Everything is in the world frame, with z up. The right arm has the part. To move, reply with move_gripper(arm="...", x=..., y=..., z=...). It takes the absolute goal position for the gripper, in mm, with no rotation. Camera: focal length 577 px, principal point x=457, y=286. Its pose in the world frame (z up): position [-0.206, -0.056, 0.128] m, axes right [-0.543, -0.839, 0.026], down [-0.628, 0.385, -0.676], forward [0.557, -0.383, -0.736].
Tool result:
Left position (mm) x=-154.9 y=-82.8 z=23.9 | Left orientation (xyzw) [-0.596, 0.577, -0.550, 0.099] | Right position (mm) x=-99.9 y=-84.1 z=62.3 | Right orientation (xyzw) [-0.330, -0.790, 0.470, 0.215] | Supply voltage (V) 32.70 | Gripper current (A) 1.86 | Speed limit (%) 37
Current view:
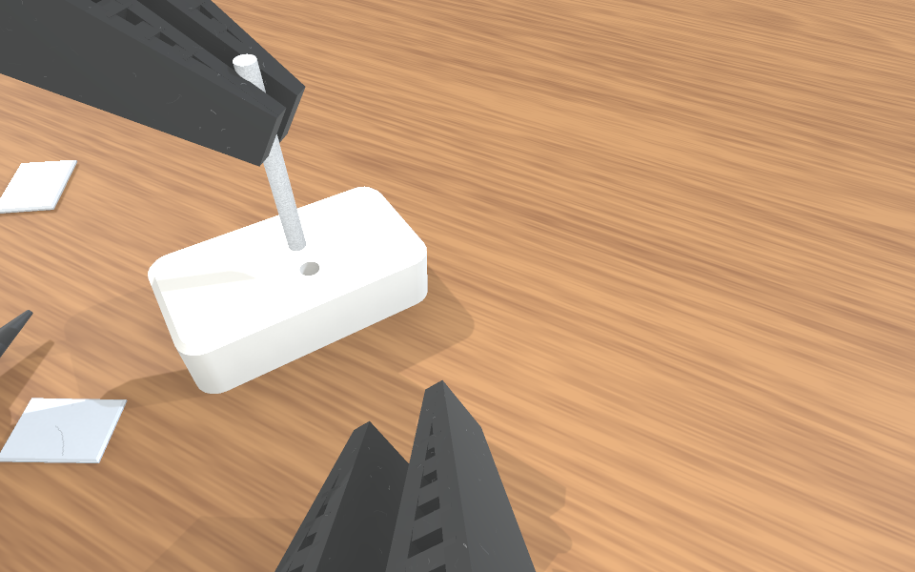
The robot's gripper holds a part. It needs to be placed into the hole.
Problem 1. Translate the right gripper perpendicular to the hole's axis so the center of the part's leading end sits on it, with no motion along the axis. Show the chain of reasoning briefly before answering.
Now at x=-99.9 y=-84.1 z=62.3
Move by x=-1.3 y=-1.3 z=0.0
x: -99.9 - 1.3 = -101.2
y: -84.1 - 1.3 = -85.4
z: 62.3 + 0.0 = 62.3
Answer: move_gripper(arm="right", x=-101.2, y=-85.4, z=62.3)
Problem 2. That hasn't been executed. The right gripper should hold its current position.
move_gripper(arm="right", x=-99.9, y=-84.1, z=62.3)
